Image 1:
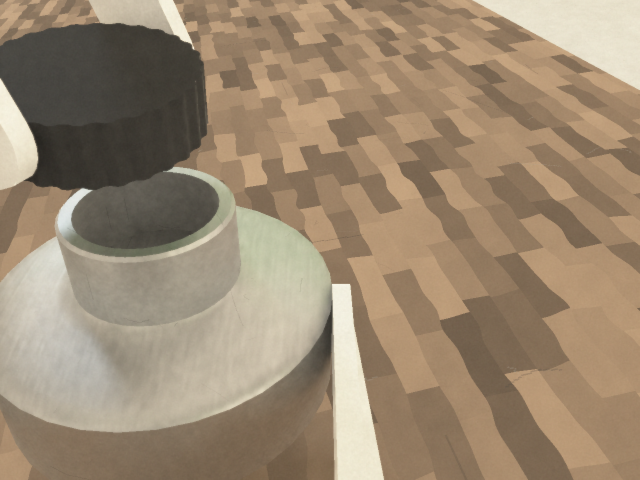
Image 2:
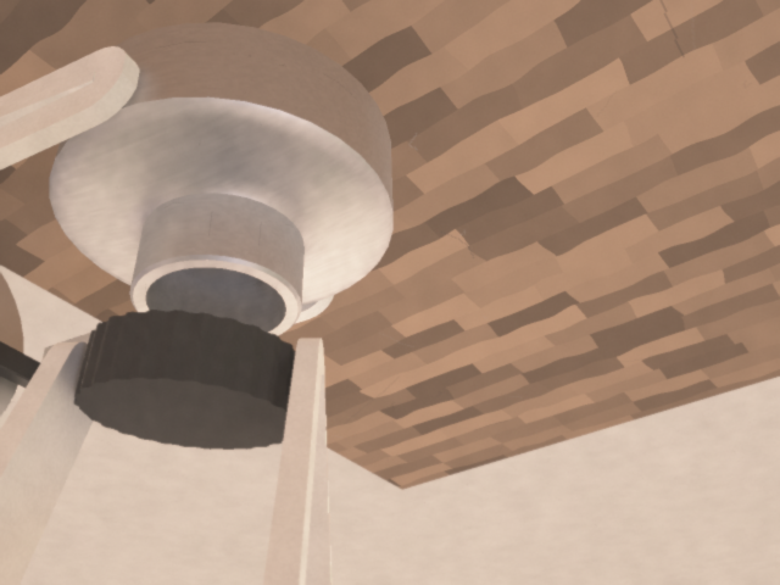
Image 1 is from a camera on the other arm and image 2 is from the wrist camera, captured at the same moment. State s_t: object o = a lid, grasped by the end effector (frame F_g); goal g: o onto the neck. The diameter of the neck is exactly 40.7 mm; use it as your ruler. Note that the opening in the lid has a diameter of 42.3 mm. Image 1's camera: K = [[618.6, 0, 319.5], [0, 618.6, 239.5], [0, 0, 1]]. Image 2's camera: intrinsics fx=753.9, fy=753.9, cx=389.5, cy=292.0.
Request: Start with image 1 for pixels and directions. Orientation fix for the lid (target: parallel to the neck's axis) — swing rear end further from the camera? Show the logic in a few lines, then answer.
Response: If it were straight, the lid would be seen about 67° from end-on
It's seen about 60° from end-on
Its rear end leans 67 - 60 = 7° nearer to the camera, so its leading end points further from the camera
Final answer: yes
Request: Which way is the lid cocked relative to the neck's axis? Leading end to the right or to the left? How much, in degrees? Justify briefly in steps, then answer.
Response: Leading end at (101, 127)
10 mm back along its center line: (92, 85)
If it were straight, that would be at (91, 83)
The difference has a component of 0.7 px to the right
At about 5.03 px/mm, that's 0.7 / 5.03 = 0.1 mm
Its rear end leans asin(0.1 / 10) = 1° that way, so its leading end points to the left
Final answer: 1° left
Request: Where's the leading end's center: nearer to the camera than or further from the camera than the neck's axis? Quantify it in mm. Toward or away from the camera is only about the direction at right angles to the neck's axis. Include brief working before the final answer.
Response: Image 1: leading end at (101, 127), neck at (146, 206)
Image 2: leading end at (200, 356), neck at (217, 306)
Let g be the gap along the axis, d the offset away from image 1's camera, and s the offset to the right in image 1
s ≈ -6.1 mm
In image 1 it looks 18.6 mm out along the axis: 0.86 g + 0.51 d + 0.01 s = 18.6
In image 2 it looks 11.3 mm out along the axis: 0.85 g - 0.45 d + 0.27 s = 11.3
Solving: g = 18.3 mm, d = 5.8 mm
Final answer: 5.8 mm further
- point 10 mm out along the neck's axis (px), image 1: (139, 168)
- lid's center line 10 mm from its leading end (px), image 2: (192, 400)
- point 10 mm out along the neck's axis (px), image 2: (212, 342)
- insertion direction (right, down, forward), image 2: [-0.02, -0.84, 0.55]
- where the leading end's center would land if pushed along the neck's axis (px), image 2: (209, 287)
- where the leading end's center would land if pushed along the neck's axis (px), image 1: (117, 198)
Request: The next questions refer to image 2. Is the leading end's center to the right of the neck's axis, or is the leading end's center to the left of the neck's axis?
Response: left
